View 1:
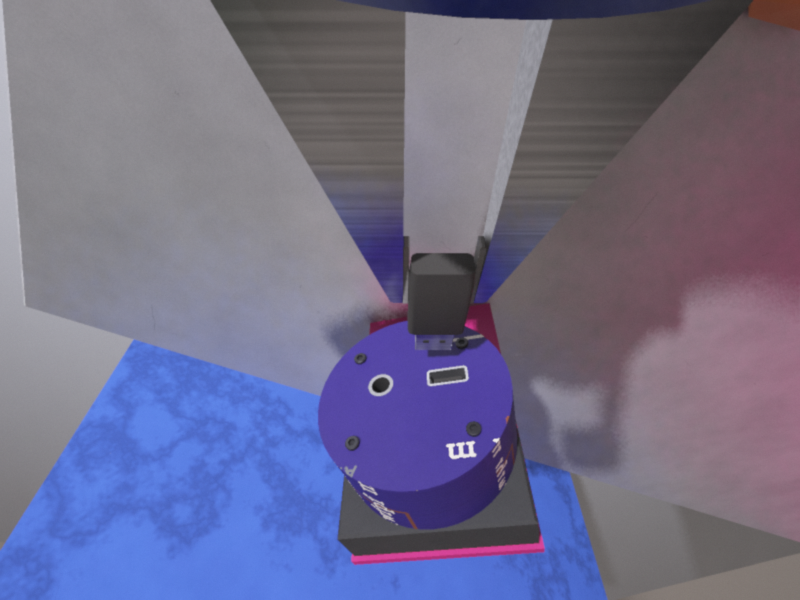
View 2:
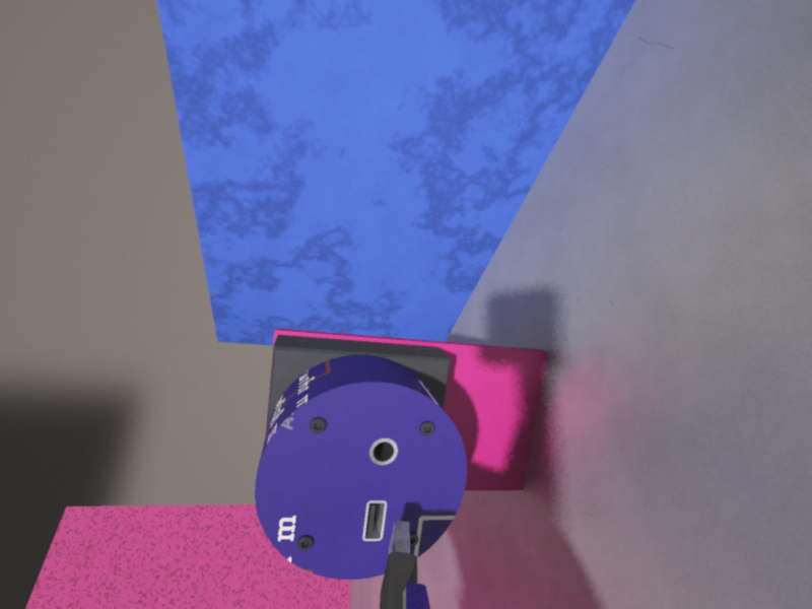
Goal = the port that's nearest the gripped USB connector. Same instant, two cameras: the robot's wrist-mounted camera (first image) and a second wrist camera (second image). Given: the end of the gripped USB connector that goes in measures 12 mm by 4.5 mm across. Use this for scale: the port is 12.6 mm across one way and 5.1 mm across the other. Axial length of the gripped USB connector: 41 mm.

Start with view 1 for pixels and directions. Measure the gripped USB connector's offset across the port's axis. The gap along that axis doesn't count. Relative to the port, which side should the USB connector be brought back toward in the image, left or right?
Right

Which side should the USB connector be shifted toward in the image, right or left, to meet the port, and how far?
Right, 2 mm

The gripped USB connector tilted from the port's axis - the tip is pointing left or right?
left

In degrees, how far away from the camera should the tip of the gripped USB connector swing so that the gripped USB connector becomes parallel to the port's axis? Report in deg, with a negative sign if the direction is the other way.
-12

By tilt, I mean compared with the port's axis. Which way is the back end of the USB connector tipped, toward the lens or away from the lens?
Toward the lens

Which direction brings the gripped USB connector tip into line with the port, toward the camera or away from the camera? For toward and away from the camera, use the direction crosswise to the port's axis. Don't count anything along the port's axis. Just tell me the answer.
toward

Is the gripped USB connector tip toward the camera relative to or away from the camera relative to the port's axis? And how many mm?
6 mm away
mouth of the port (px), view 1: (447, 375)
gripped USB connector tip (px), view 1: (432, 344)
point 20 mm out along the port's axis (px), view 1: (437, 337)
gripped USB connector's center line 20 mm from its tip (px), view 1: (437, 310)
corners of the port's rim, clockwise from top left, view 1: (428, 372), (464, 367), (466, 379), (429, 384)
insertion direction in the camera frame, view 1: [0.23, 0.71, 0.66]
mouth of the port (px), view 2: (374, 520)
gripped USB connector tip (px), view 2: (399, 535)
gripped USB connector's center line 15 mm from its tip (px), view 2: (398, 584)
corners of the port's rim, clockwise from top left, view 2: (369, 502), (384, 502), (380, 538), (364, 539)
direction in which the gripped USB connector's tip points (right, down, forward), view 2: [0.00, -0.35, 0.94]
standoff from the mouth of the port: 11 mm
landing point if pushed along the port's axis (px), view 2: (392, 512)
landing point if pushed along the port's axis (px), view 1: (438, 364)
